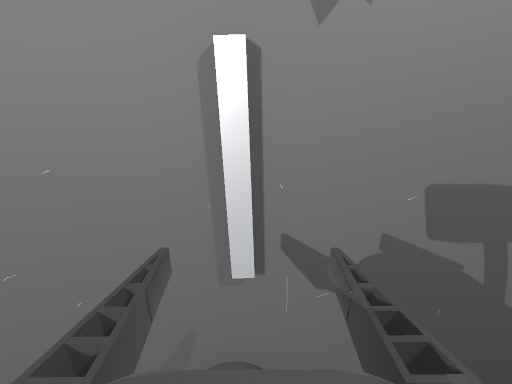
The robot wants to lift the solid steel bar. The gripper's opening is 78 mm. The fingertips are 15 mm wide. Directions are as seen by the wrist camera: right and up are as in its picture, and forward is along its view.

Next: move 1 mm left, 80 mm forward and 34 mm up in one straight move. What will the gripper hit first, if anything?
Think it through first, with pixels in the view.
Path of the gripper's tip: (250, 260) to (250, 191)
Height above the table: 94 mm to 8 mm
Nothing is in the way.
Answer: Nothing

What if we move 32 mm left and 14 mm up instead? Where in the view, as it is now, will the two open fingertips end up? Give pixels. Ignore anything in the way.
(103, 231) and (263, 231)

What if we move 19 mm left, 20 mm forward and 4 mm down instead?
(147, 258) and (285, 258)
